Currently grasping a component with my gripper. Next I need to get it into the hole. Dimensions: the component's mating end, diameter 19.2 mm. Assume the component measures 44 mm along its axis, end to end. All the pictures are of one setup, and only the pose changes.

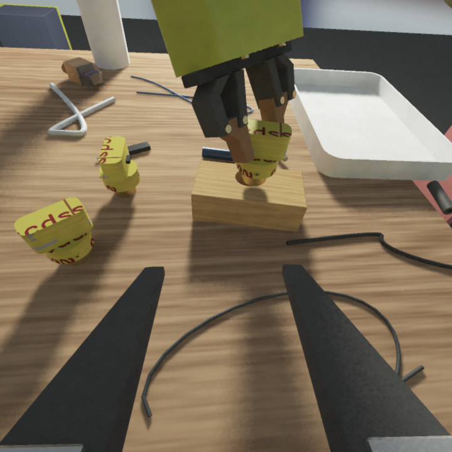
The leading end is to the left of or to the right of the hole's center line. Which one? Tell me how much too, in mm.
4.6 mm right

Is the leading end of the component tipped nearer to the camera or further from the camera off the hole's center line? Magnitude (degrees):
3° further

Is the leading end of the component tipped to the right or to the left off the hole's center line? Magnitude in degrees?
1° left

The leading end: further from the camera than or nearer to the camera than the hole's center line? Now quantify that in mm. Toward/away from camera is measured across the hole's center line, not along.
6.5 mm nearer

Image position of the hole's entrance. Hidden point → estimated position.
(248, 177)

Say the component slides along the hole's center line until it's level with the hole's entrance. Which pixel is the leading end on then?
(252, 183)

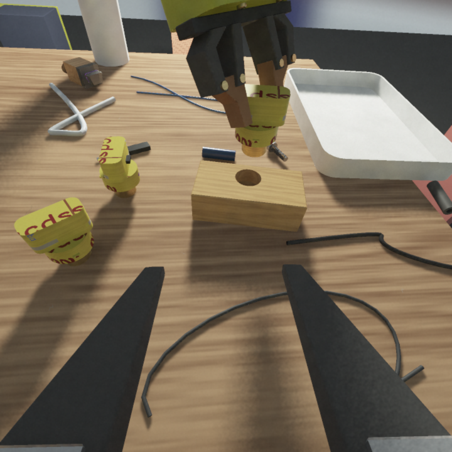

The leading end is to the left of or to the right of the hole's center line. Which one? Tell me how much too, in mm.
0.9 mm right

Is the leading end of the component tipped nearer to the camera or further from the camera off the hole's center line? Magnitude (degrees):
3° further

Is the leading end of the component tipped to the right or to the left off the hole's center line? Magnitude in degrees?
2° right

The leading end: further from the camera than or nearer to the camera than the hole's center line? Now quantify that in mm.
5.0 mm further

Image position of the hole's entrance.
(248, 177)

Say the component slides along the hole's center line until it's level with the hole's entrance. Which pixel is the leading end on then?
(249, 173)

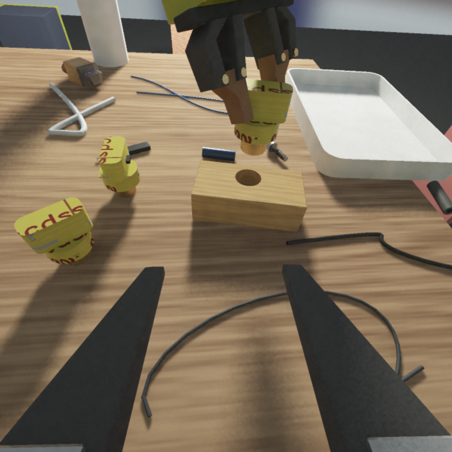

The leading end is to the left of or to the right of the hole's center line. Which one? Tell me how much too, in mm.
0.0 mm

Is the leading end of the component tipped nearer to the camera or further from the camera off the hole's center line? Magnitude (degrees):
0°

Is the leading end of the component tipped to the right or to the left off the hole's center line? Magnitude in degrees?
0°

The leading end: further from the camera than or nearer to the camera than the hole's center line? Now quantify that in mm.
0.0 mm

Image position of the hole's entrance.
(248, 177)

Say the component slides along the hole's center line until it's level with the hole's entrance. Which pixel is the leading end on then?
(248, 177)

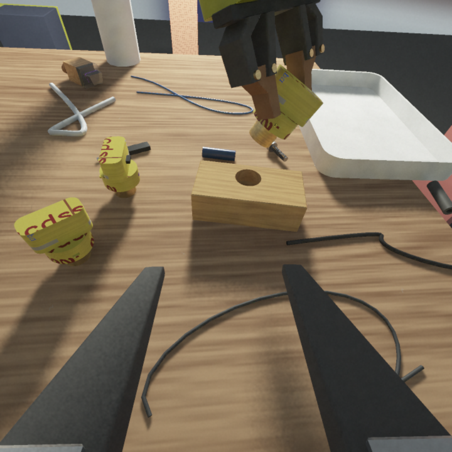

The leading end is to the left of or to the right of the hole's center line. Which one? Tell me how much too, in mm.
3.3 mm right

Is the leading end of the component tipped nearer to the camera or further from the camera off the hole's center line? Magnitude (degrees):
11° nearer

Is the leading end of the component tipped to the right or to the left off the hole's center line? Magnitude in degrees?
28° left

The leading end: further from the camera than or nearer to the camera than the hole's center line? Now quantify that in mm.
4.8 mm further

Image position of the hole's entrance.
(248, 177)

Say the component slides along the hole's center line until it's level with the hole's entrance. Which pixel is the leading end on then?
(252, 174)

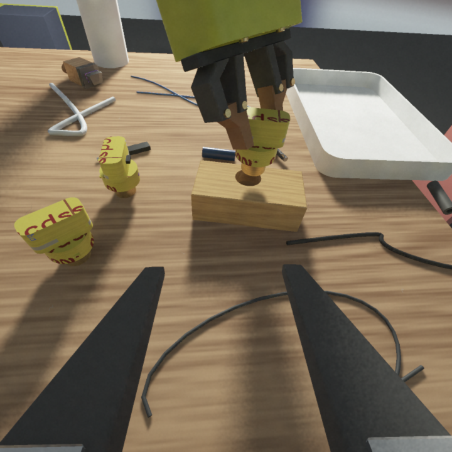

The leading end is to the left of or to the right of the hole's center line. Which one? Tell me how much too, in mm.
2.4 mm right

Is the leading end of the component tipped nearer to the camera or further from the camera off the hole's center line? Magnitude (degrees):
0°

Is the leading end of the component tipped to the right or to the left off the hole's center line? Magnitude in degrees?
0°

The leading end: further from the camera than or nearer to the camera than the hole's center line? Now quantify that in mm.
1.6 mm nearer

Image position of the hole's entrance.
(248, 177)

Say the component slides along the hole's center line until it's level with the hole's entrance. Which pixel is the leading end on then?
(250, 179)

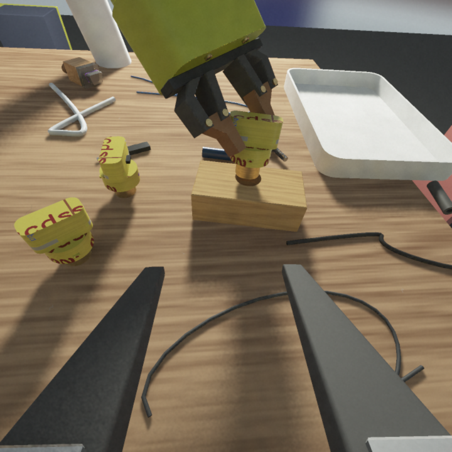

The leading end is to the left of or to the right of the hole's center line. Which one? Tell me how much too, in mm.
1.6 mm left

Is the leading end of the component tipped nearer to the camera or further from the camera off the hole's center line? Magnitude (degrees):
10° nearer

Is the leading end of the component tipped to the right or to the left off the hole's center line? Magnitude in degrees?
1° left

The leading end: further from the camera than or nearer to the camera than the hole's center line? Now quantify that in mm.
3.2 mm nearer

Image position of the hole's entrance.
(248, 177)

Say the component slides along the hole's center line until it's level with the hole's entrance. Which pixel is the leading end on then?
(245, 179)

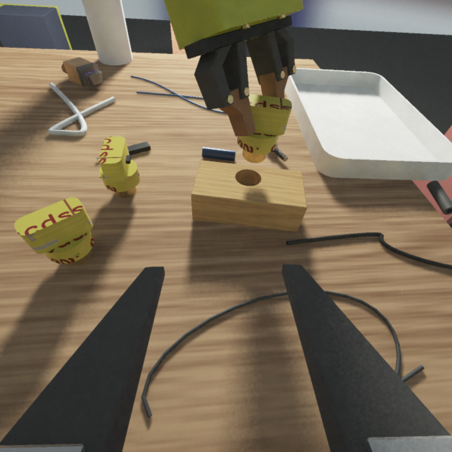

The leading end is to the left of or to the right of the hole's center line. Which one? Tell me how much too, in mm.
1.7 mm right

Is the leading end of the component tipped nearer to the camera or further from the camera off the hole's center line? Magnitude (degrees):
2° further

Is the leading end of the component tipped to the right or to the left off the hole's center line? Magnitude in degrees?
1° left

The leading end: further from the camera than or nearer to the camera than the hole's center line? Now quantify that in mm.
10.0 mm further

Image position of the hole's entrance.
(248, 177)

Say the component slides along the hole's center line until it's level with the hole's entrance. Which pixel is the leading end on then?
(251, 170)

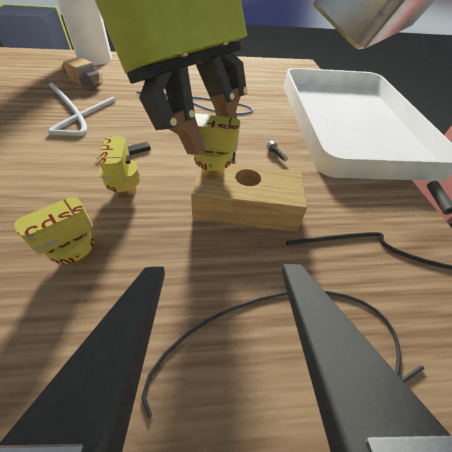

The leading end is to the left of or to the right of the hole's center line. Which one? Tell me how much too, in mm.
29.9 mm left

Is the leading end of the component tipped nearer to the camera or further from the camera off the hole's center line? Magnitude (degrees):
0°

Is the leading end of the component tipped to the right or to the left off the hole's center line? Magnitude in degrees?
0°

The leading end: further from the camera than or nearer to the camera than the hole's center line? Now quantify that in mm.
2.9 mm further

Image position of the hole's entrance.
(248, 177)

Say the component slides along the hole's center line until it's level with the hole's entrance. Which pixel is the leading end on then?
(212, 172)
